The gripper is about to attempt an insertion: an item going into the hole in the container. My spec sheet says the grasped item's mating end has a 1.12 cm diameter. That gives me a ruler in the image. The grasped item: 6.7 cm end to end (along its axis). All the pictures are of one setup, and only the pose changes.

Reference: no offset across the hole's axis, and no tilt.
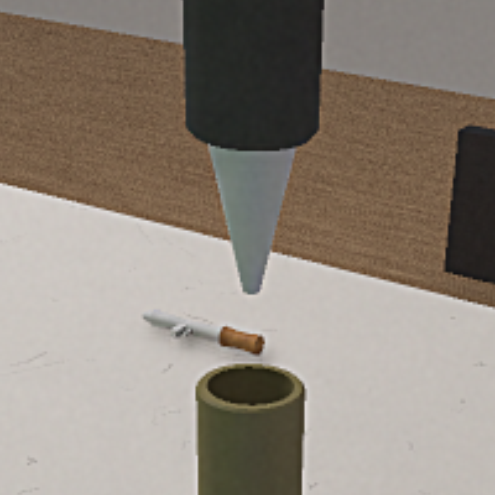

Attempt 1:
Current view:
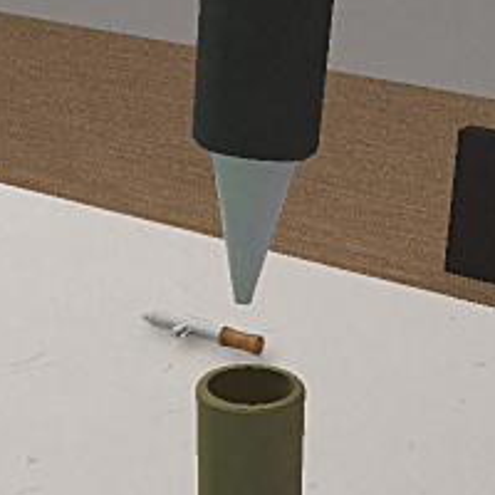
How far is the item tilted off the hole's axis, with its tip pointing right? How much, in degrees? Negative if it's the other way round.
-4.4

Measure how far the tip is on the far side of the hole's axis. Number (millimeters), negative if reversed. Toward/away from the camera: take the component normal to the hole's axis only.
4.5
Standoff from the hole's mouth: 10.0 mm

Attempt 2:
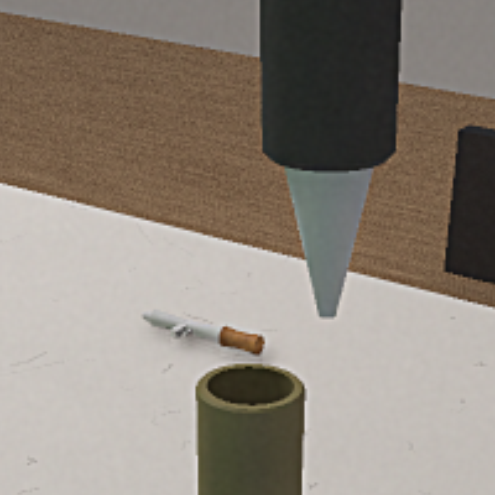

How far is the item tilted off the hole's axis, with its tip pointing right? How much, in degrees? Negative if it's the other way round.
1.9

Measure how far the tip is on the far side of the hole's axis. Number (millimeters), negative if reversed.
-3.4
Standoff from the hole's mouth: 11.8 mm

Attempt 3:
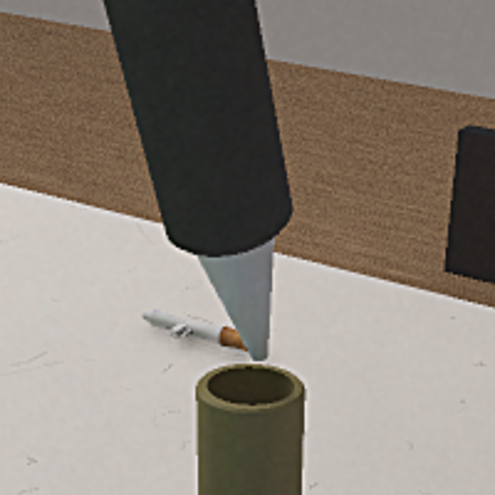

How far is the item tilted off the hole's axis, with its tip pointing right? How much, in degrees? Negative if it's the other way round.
11.3

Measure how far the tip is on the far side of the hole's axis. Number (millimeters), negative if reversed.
0.7
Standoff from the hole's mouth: 3.9 mm

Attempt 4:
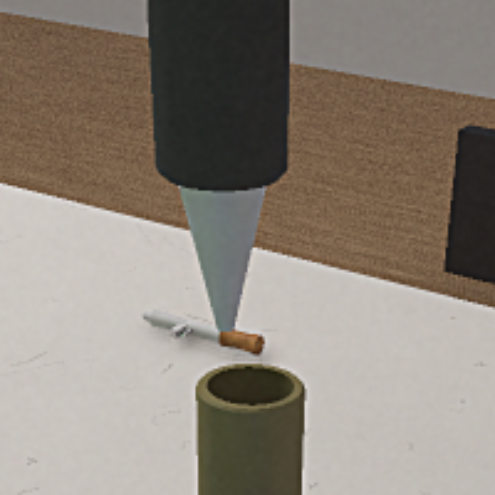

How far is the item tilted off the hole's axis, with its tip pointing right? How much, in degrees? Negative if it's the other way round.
0.8

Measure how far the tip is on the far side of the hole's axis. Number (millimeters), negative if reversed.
-2.4
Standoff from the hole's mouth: 9.2 mm

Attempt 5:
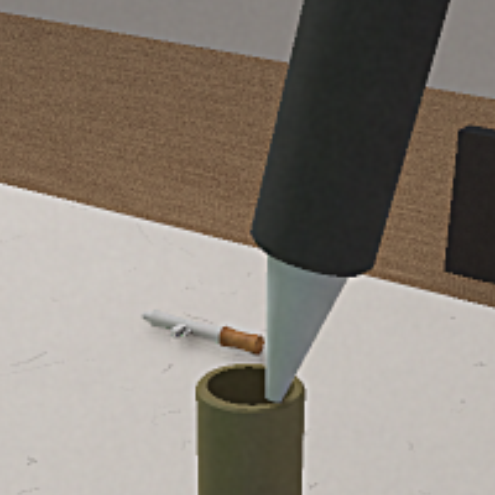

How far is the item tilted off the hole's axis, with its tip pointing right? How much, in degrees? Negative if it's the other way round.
-12.7

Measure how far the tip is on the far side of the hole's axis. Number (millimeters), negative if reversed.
-4.6
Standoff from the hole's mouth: 0.4 mm

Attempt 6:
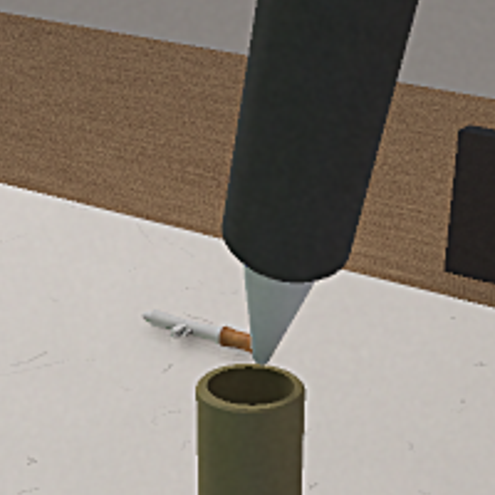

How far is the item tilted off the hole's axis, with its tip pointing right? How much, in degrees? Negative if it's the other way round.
-8.2

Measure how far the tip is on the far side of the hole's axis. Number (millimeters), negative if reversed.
1.0
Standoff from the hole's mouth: 3.5 mm

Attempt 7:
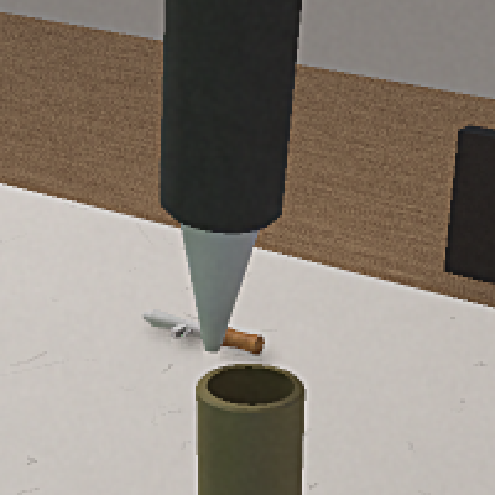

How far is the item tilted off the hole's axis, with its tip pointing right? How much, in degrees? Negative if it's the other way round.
-4.0

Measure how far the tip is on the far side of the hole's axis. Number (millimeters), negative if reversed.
7.4
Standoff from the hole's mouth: 2.0 mm
